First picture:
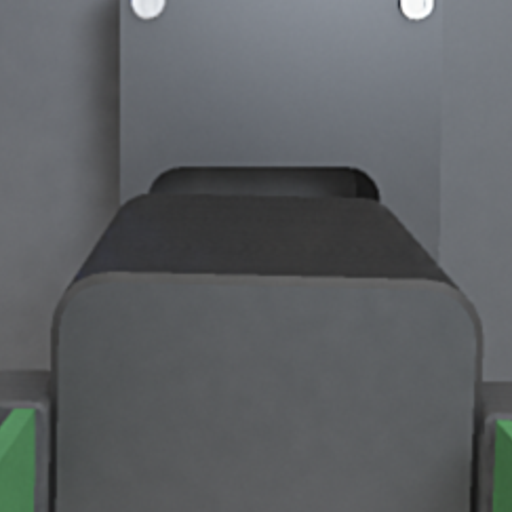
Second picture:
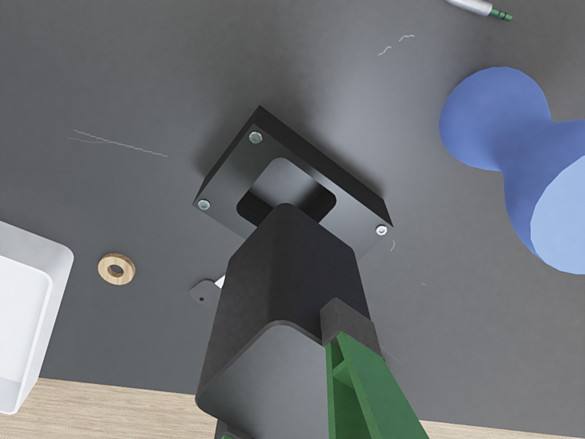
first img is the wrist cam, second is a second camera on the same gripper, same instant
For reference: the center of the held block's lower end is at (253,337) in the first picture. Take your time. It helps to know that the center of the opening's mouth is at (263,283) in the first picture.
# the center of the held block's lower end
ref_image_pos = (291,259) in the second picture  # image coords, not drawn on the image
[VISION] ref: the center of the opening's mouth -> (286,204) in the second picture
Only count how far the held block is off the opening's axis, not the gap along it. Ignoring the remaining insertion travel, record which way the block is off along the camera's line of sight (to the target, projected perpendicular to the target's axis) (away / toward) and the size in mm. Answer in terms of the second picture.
Toward, 5 mm
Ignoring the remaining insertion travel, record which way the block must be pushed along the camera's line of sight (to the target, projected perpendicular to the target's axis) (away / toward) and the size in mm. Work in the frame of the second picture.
Away, 5 mm
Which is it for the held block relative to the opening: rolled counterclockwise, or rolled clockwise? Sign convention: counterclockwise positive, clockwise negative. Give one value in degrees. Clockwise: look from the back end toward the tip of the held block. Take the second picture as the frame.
-1
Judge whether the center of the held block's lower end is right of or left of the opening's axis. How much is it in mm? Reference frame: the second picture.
4 mm right
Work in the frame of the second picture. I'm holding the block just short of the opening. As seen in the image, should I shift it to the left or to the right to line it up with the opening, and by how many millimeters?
To the left, 4 mm
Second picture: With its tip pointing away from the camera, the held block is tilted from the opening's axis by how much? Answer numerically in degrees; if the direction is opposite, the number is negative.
3
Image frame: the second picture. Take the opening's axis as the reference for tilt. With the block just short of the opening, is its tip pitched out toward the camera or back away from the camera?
Back away from the camera
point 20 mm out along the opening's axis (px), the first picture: (271,299)
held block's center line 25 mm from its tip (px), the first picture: (256,373)
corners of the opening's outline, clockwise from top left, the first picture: (146,166), (381,166), (378,397), (146,399)
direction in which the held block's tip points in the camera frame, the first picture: [0.00, -0.09, 1.00]
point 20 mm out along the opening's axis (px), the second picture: (284,221)
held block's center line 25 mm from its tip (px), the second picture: (290,291)
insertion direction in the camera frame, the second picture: [0.02, -0.51, 0.86]
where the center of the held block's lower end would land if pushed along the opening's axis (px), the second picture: (293,198)
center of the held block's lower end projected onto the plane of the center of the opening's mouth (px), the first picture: (232,279)
